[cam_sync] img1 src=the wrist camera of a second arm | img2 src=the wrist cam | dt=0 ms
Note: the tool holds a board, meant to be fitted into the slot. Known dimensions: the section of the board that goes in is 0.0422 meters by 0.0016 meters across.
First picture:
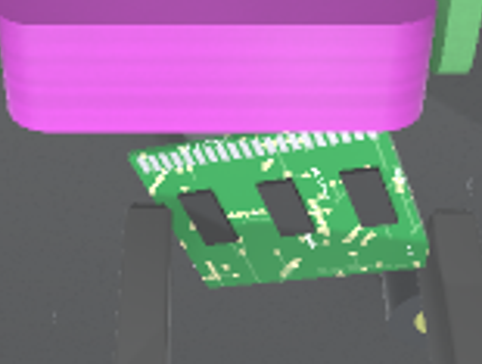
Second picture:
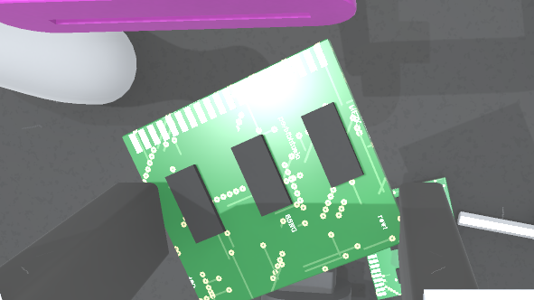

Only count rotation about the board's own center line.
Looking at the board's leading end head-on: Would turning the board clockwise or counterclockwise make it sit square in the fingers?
counterclockwise
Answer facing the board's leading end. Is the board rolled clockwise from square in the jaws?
yes
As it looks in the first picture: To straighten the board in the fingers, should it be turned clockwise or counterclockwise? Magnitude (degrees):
counterclockwise, 9°
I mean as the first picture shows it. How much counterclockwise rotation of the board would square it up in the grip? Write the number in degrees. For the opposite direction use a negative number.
+9
